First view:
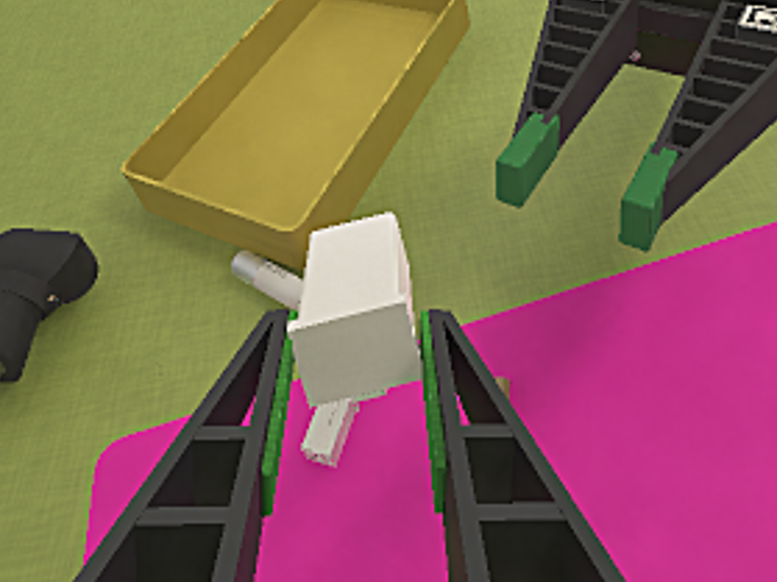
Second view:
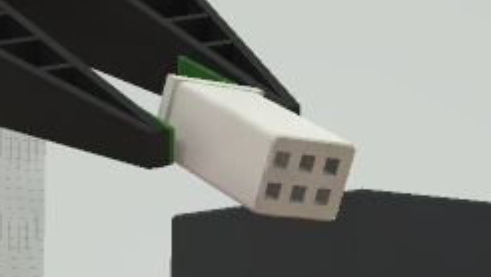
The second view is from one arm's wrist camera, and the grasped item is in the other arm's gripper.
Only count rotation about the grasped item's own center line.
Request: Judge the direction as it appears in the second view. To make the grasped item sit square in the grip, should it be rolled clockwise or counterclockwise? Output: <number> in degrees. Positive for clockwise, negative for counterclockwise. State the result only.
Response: -16
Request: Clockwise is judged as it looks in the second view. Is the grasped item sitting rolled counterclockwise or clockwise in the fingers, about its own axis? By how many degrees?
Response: 16° clockwise
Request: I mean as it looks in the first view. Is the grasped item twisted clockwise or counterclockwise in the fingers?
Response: Counterclockwise
